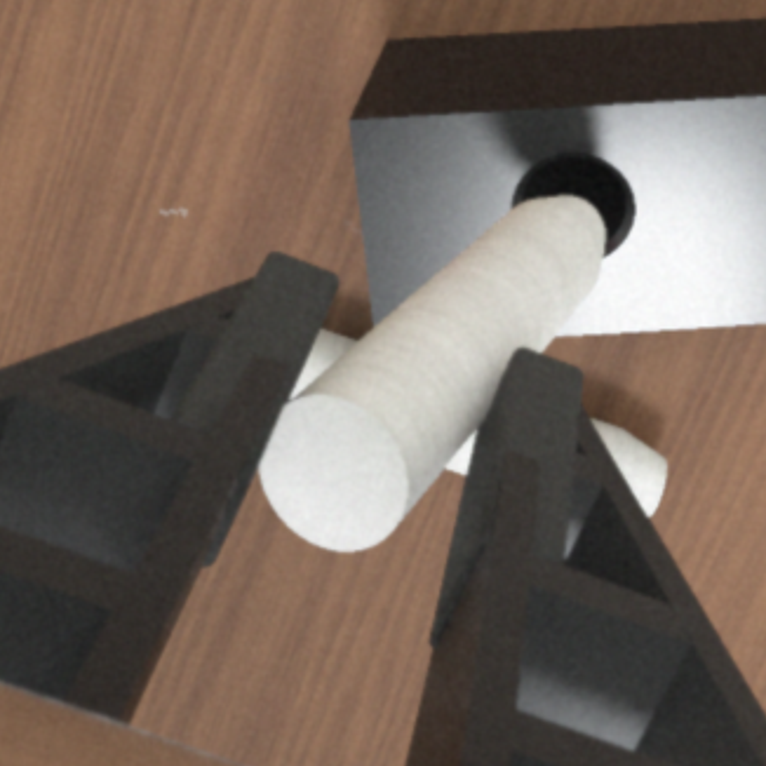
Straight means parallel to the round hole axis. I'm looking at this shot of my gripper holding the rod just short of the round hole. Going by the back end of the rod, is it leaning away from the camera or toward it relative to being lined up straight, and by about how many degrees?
Toward the camera, 7°

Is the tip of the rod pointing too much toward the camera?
No

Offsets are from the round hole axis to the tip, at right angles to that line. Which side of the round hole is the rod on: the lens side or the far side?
the lens side

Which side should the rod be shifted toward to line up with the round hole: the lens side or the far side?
the far side

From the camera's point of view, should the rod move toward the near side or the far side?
Toward the far side.

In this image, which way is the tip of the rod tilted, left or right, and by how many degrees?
Right, 18 degrees

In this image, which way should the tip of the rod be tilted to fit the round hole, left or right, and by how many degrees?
Left, 18 degrees
